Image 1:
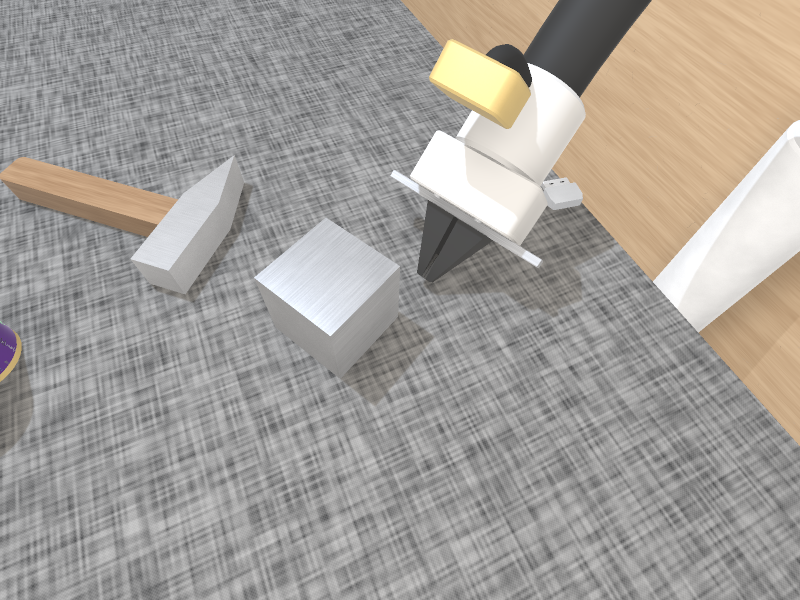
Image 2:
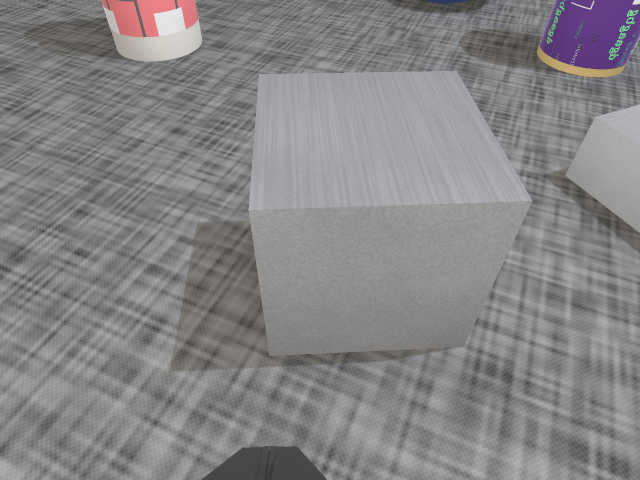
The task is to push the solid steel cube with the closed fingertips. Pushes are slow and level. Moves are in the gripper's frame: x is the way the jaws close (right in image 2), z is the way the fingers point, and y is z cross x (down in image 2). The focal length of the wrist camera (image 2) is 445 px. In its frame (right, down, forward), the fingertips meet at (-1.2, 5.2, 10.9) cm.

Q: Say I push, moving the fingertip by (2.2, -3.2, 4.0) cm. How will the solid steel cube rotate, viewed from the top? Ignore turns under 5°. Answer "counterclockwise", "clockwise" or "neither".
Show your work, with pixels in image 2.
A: The push goes from (270, 453) to (346, 285).
In image 2, it goes mostly up.
The center of mass is at (363, 213). Projected to the push's height, it's at (358, 255).
The push's line passes through the center of mass.
Pushing up, through the center of mass, slides it with almost no turn.
Answer: neither
